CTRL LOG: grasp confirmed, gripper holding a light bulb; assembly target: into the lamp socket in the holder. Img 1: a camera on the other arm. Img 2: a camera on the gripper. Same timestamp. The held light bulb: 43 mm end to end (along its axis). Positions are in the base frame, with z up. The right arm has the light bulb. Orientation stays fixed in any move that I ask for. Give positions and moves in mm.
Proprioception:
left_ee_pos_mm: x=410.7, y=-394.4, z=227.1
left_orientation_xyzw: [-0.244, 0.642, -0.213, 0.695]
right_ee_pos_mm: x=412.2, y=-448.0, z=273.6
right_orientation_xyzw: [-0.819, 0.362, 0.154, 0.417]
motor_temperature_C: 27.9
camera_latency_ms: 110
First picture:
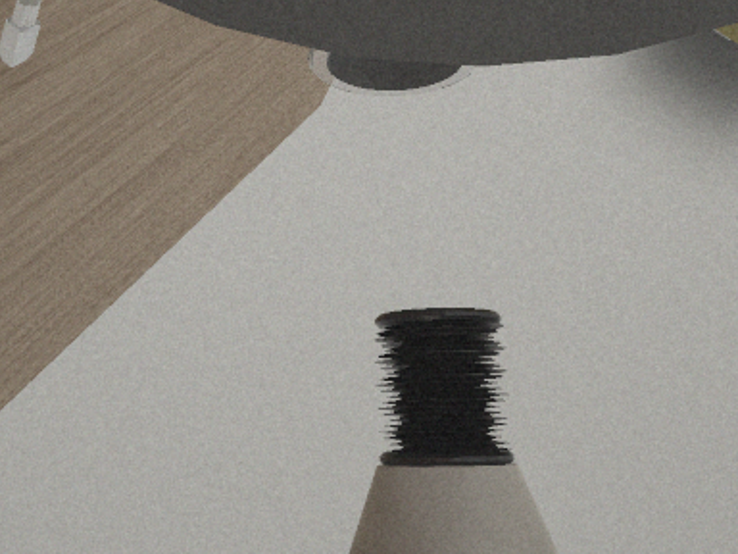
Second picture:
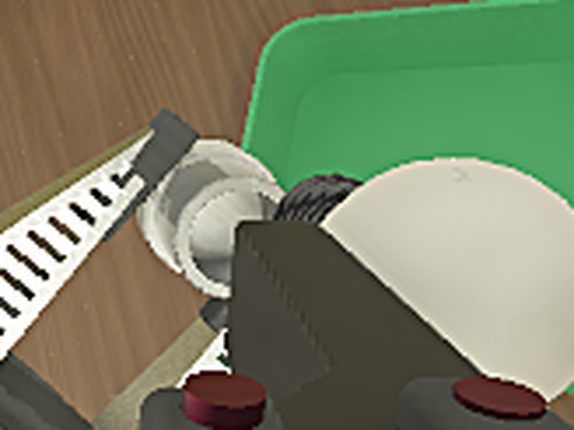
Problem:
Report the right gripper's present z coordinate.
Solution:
273.6 mm

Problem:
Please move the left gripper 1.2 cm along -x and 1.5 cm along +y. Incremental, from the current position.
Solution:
x=-12.0, y=15.0, z=0.0
